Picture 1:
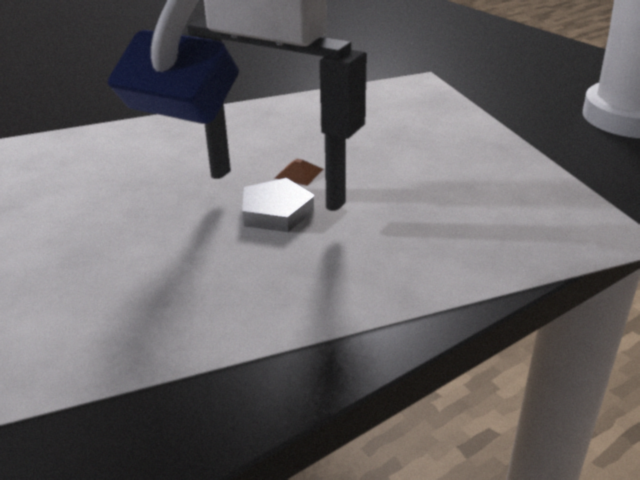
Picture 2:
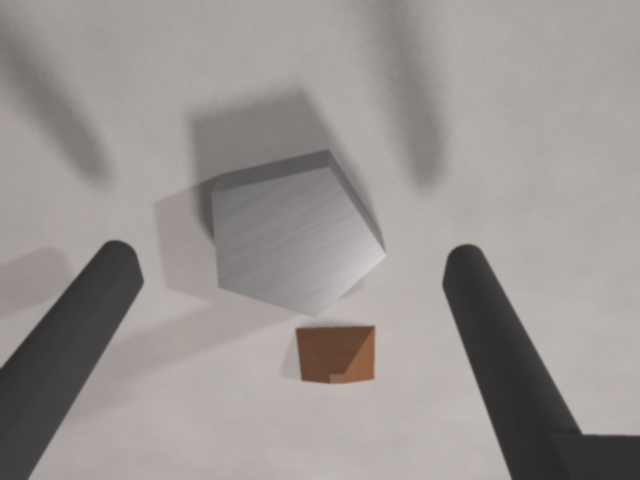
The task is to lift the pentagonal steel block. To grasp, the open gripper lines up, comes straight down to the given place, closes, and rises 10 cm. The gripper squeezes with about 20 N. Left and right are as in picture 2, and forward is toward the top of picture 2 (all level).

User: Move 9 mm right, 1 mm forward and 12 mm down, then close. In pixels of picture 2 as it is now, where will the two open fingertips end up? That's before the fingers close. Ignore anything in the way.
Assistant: [181, 240] and [464, 244]

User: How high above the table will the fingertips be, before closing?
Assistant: 7 mm

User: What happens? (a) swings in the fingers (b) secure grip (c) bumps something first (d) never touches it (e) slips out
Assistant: b

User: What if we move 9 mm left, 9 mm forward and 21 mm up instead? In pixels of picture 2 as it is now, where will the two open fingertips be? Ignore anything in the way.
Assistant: [63, 288] and [432, 293]
